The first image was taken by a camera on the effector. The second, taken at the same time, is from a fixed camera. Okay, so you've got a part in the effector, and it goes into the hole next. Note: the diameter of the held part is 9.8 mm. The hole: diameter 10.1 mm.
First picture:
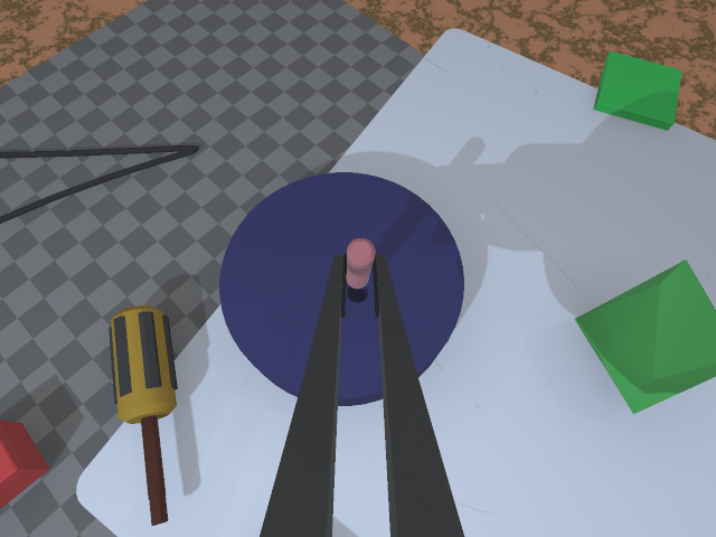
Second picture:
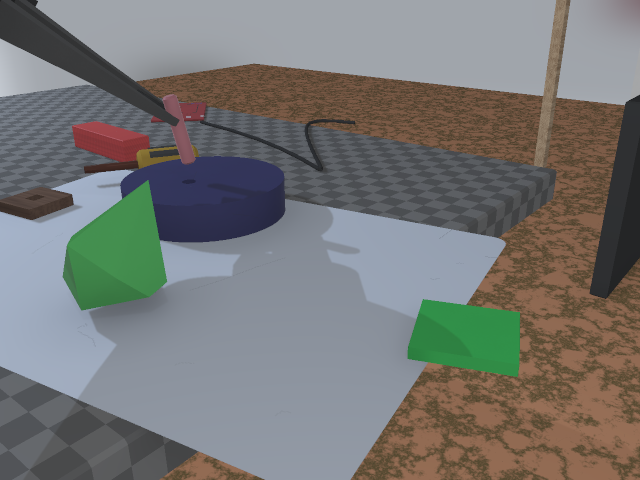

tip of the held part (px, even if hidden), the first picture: (357, 278)
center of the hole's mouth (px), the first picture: (357, 292)
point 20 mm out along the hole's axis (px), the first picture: (357, 276)
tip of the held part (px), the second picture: (189, 162)
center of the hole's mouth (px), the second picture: (189, 181)
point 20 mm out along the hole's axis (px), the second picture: (186, 154)
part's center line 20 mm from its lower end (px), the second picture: (181, 135)
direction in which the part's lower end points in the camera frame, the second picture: [0.19, 0.88, 0.43]
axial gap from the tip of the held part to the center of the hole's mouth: 1.38 cm
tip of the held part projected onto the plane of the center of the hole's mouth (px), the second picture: (191, 181)
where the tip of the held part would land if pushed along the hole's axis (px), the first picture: (357, 289)
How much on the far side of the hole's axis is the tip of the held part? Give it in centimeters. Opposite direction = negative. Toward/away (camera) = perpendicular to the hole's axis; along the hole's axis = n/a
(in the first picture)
0.13
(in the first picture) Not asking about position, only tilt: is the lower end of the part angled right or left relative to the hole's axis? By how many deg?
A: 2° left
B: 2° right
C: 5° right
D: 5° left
A
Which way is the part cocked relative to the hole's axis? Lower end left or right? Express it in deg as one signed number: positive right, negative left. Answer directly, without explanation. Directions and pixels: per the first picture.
-2
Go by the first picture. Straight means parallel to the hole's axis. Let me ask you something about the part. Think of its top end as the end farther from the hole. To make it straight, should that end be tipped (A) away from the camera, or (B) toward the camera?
A
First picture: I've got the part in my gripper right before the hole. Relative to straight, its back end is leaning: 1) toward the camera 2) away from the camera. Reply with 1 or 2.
1
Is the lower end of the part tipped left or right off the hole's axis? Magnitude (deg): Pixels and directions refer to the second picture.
right, 11°
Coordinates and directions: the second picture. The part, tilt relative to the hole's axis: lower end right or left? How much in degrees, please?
right, 11°
